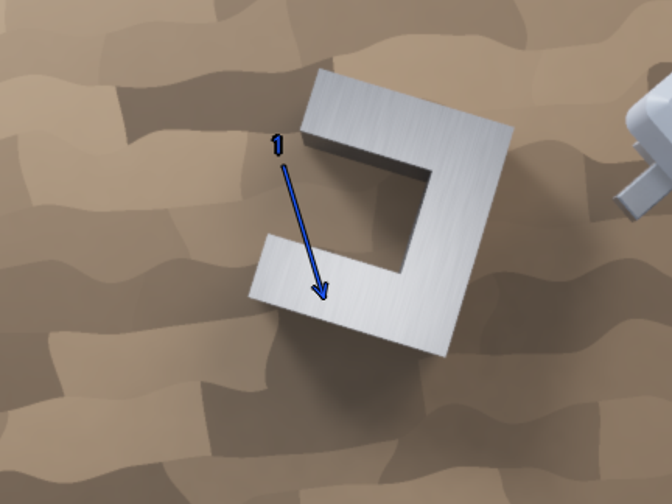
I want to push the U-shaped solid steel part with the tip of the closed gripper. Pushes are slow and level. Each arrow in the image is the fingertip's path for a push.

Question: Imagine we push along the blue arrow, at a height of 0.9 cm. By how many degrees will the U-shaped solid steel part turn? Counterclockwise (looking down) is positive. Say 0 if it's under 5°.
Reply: 26
